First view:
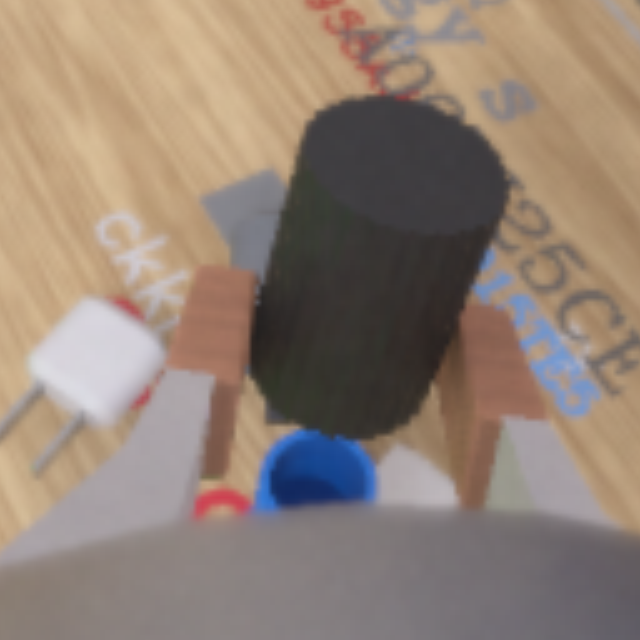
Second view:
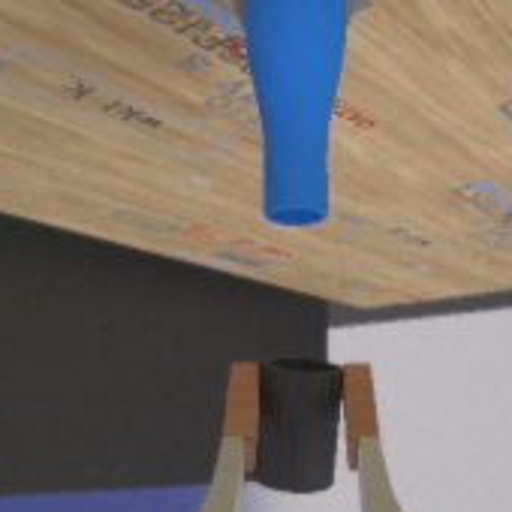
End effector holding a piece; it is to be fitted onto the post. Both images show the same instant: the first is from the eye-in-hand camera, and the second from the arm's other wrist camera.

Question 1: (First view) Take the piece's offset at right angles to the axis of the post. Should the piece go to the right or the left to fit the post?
It should go to the right.

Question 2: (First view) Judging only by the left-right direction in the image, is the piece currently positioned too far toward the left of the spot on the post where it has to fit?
Yes

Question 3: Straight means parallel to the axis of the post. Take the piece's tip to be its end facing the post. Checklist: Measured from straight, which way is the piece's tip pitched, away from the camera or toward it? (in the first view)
The tip is pitched 18° toward the camera.

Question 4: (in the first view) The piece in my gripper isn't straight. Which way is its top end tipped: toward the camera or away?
Away from the camera.

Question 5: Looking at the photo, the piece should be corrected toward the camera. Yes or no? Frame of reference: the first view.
No

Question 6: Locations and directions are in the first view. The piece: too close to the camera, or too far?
Too close

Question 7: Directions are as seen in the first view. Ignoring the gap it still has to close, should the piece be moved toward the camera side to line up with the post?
No

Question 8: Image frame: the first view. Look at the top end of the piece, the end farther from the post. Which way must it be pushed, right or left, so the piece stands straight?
Left

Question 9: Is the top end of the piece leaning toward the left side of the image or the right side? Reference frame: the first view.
Right side

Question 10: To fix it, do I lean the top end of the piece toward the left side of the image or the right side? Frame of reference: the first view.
Left side
